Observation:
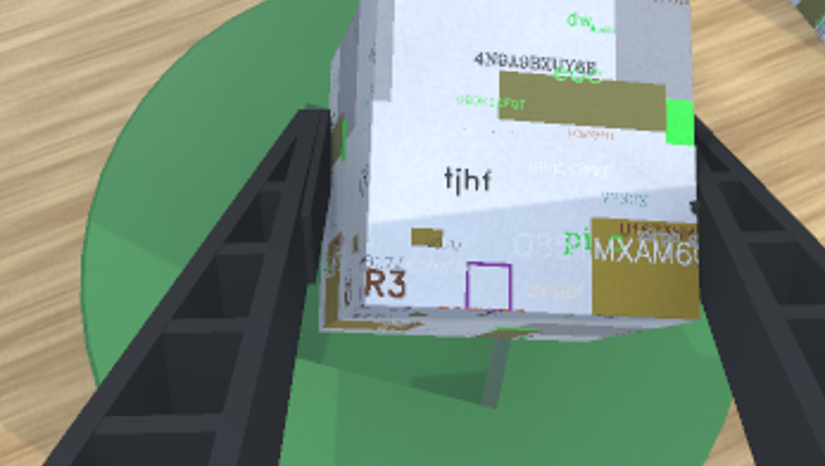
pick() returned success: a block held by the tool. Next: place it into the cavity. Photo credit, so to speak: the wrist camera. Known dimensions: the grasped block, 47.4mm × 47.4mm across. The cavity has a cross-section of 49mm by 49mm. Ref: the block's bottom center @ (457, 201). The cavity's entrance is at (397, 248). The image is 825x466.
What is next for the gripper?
Tilt the block's upper end 9° to the left and 8° away from the viewer, pivoting on its bottom. Roll it 13° clockwise, as seen from its upper end. Move the block 8 mm to the left and 6 mm toward the viewer. Then slide it straight in.
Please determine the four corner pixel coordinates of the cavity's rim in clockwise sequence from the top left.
(306, 102), (546, 165), (496, 409), (232, 341)
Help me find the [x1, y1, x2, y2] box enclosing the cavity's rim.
[232, 102, 546, 409]
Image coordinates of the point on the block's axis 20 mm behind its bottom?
(486, 180)
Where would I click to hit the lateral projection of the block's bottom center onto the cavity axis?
(405, 218)
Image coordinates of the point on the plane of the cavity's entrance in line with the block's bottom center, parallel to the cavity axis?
(445, 232)
